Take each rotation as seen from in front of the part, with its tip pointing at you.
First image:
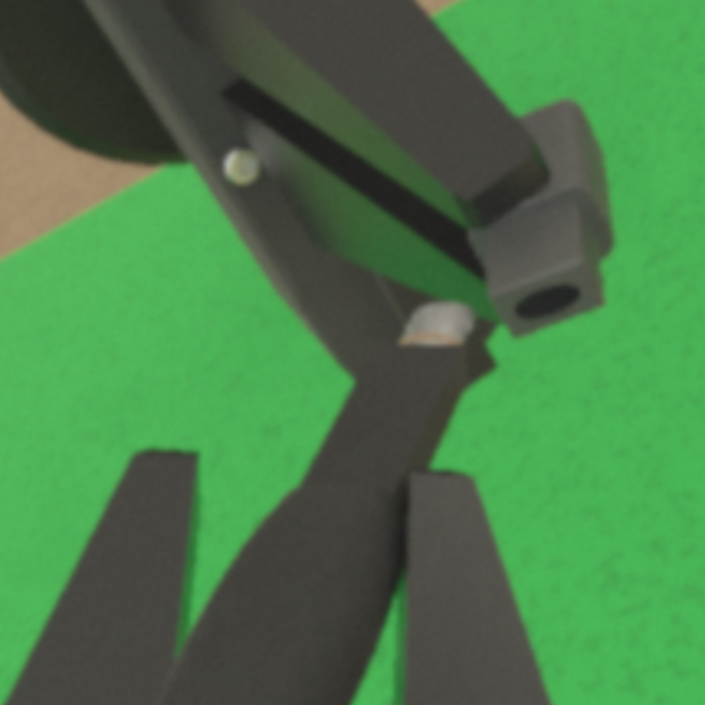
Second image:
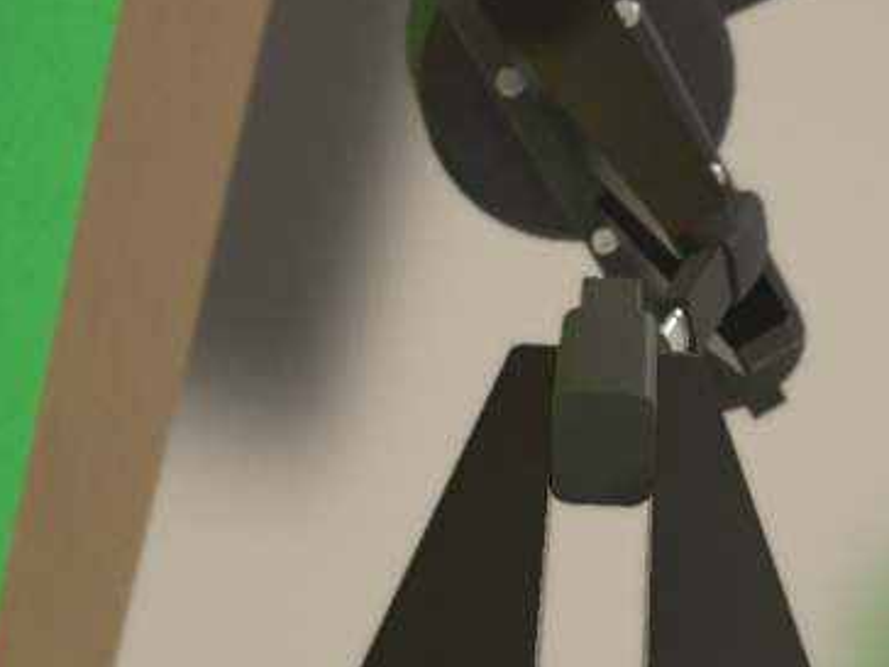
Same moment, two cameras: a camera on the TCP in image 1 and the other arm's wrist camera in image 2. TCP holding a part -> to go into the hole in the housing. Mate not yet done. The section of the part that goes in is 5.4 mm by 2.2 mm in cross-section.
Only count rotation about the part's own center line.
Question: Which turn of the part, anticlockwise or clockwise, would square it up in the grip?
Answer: Anticlockwise
